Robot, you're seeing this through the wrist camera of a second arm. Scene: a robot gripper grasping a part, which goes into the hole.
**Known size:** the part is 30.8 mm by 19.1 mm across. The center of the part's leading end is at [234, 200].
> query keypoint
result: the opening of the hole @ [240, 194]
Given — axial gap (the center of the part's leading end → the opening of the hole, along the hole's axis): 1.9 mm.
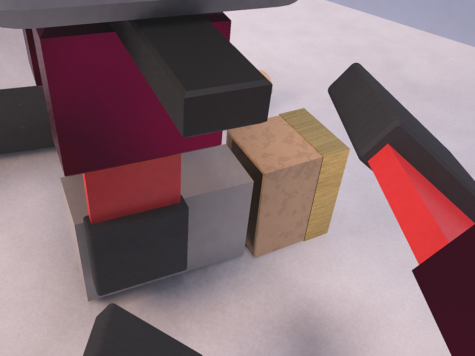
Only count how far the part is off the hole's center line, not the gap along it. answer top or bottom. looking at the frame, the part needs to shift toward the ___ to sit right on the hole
top
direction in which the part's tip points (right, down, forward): [0.90, -0.21, 0.38]
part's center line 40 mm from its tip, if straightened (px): [110, 238]
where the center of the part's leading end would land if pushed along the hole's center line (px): [240, 198]
